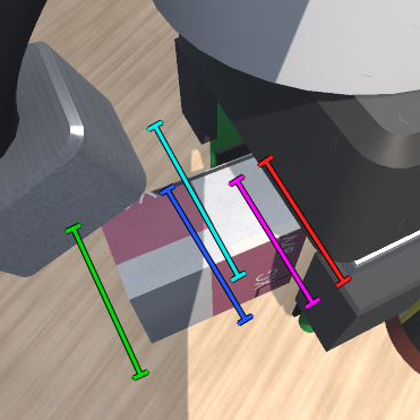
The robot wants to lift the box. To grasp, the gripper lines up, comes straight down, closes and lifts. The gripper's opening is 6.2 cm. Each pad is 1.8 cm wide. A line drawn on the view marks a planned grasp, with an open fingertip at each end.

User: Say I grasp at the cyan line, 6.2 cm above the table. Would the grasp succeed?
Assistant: No.
